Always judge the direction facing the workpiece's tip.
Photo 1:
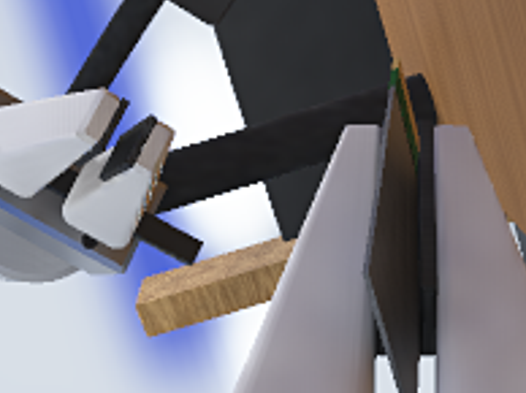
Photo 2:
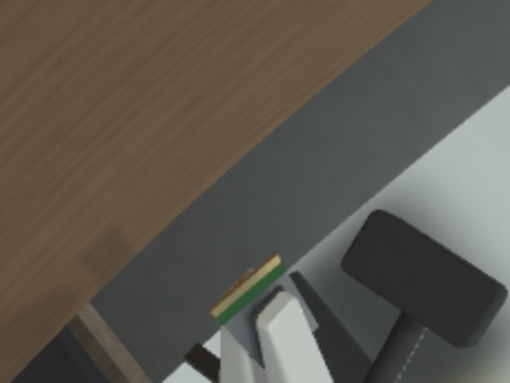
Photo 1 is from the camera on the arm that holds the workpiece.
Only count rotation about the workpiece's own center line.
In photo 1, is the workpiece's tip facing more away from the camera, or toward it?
Away
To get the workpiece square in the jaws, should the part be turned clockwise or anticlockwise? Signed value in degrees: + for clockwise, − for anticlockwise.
-13
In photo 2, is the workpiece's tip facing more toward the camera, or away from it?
Toward
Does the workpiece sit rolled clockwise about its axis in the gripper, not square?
Yes
